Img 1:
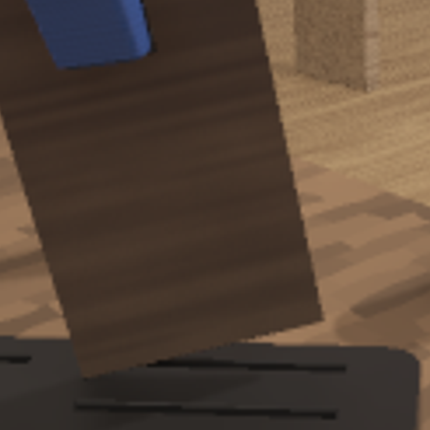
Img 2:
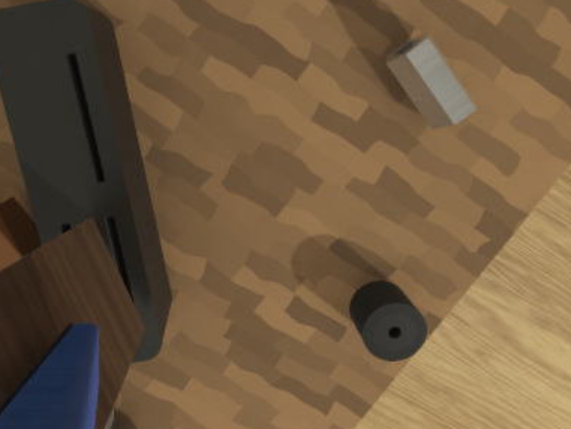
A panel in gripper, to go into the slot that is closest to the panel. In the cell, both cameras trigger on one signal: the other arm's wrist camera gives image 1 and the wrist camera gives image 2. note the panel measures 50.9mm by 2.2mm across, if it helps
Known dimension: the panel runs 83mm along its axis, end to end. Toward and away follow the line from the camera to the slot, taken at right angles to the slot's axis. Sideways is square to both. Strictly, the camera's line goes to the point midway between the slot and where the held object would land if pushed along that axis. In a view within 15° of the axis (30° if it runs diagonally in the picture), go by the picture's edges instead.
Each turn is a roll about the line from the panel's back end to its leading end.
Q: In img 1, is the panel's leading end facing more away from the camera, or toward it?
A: Away

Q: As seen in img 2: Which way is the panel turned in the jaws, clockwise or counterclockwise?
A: Counterclockwise
